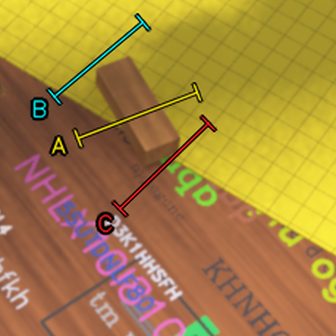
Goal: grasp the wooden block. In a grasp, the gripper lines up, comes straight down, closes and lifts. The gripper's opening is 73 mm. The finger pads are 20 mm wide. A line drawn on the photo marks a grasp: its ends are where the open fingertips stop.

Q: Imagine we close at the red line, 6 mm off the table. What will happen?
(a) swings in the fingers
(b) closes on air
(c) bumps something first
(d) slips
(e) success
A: d
